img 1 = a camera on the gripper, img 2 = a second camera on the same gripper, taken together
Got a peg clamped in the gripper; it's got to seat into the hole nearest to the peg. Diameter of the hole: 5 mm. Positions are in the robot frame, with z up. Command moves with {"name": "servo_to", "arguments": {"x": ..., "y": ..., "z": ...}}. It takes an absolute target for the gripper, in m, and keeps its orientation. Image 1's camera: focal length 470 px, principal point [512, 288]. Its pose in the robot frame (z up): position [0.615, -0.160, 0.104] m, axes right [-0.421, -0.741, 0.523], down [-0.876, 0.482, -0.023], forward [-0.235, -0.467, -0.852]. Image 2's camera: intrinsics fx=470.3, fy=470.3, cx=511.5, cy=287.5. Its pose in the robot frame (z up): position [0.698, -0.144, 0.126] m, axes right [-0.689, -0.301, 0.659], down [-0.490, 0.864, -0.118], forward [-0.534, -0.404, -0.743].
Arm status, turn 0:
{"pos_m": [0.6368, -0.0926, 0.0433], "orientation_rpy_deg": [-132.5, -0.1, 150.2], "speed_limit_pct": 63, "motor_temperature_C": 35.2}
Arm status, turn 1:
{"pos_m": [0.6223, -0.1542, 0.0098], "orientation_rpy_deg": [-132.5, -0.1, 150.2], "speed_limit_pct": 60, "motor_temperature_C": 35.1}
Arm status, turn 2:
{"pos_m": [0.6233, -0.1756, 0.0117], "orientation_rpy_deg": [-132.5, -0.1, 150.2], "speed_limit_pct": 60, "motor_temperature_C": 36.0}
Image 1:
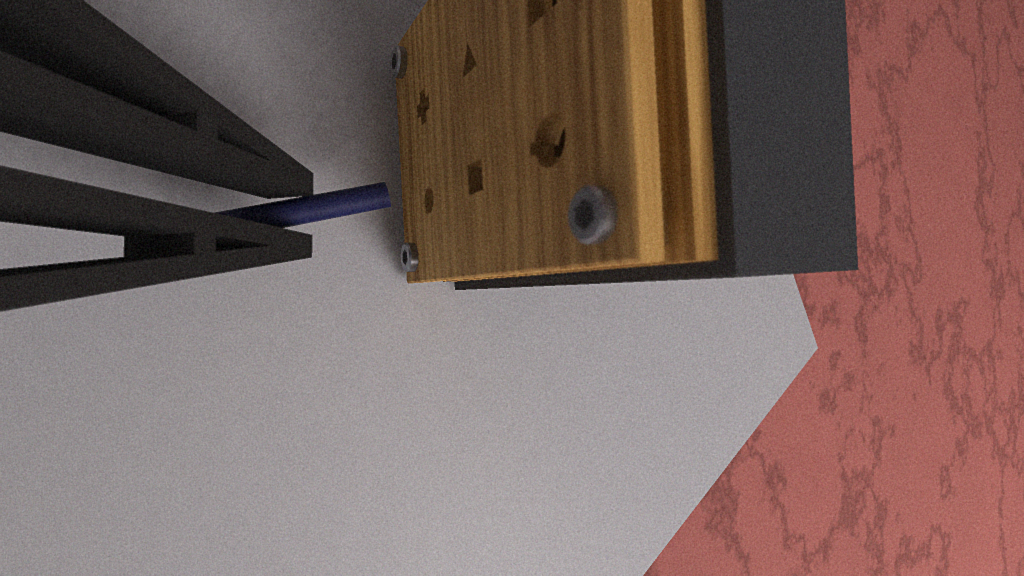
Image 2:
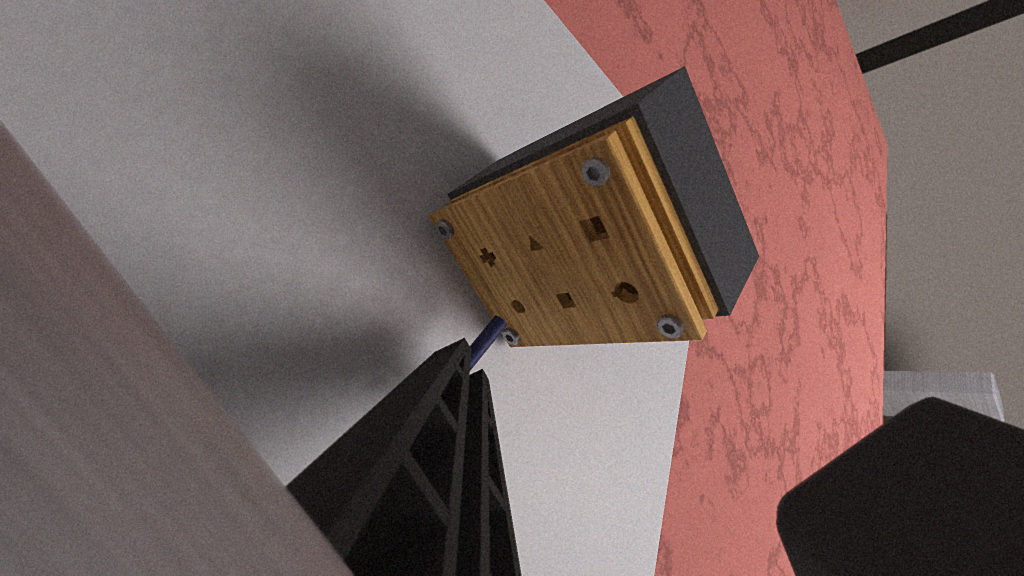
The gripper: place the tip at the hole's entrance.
{"name": "servo_to", "arguments": {"x": 0.6192, "y": -0.1824, "z": 0.0120}}
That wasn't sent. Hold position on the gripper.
{"name": "servo_to", "arguments": {"x": 0.6233, "y": -0.1756, "z": 0.0117}}
